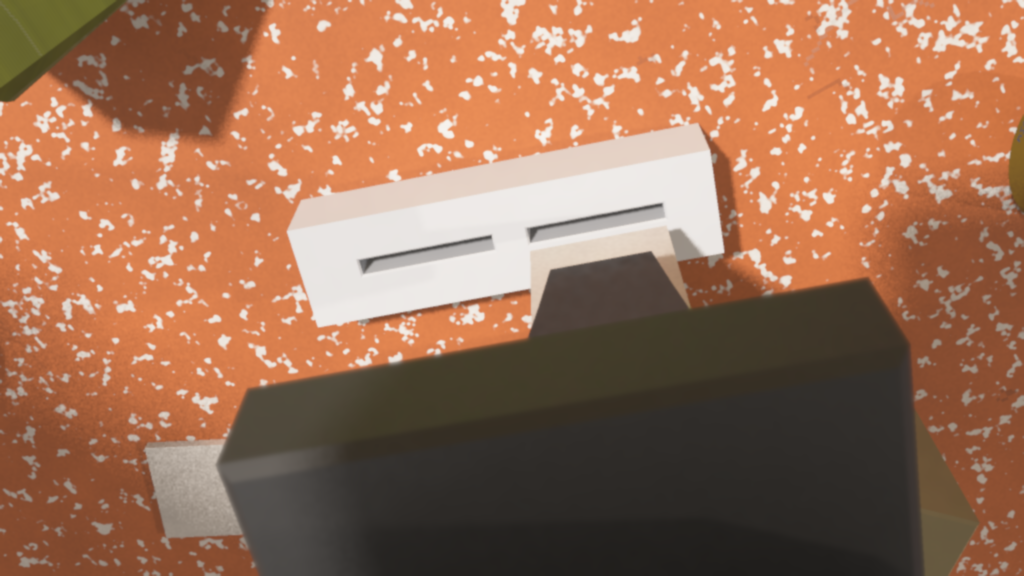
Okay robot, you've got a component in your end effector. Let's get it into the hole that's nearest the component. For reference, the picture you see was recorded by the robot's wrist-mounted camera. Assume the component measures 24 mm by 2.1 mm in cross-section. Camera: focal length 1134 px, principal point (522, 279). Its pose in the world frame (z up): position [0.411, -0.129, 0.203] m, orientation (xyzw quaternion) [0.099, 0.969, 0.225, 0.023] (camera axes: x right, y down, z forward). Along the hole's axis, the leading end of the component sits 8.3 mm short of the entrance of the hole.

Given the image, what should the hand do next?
It's lined up and straight, so guide it straight in.
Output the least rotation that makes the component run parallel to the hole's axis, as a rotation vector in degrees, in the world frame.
[0, 0, 0]
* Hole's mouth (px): (596, 224)
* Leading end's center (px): (598, 243)
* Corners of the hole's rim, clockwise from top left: (526, 229), (663, 203), (665, 218), (530, 244)
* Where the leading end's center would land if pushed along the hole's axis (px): (596, 224)
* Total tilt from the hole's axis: 0°
